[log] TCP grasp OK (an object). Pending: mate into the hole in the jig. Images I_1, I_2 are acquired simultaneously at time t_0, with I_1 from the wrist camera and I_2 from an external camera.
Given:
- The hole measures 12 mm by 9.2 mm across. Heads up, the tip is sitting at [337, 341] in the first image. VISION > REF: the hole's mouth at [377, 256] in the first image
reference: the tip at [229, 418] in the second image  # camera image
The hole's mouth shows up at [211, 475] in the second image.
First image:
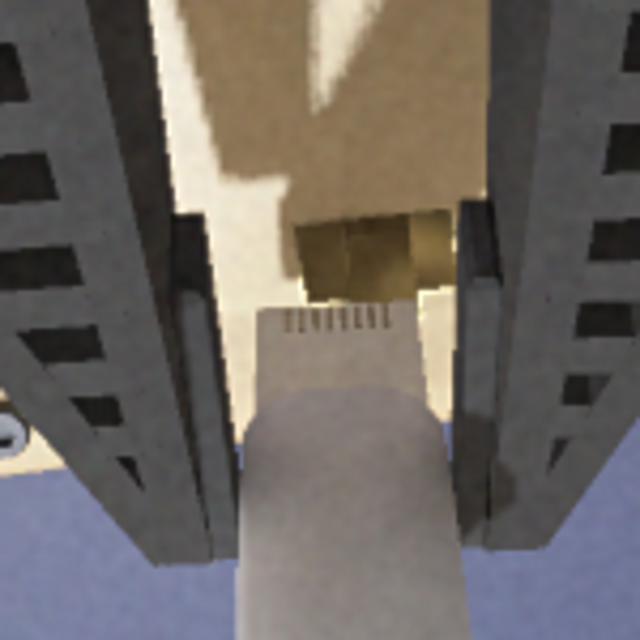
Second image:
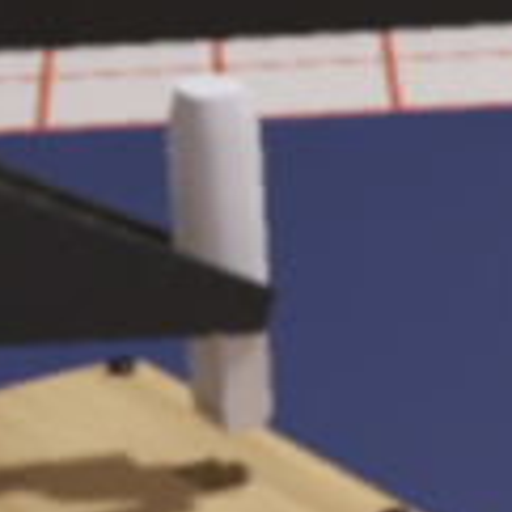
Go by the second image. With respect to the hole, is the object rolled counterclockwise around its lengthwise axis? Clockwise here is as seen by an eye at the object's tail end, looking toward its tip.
no
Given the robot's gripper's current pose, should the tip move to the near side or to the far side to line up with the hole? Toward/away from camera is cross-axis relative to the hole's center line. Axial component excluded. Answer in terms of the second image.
far side
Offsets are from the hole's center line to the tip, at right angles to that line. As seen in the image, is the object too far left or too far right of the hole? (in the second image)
Too far right
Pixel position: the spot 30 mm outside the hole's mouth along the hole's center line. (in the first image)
[398, 475]
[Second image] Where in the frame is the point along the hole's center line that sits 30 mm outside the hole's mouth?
[199, 282]
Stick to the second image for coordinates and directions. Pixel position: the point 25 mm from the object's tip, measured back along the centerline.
[219, 256]
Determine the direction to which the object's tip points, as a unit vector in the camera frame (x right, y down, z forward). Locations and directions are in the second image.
[0.04, 0.92, 0.39]
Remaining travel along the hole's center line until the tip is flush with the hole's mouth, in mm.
9.5 mm
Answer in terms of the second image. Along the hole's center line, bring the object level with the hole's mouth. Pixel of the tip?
[233, 479]
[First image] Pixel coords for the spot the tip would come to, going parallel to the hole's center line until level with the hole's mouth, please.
[334, 279]
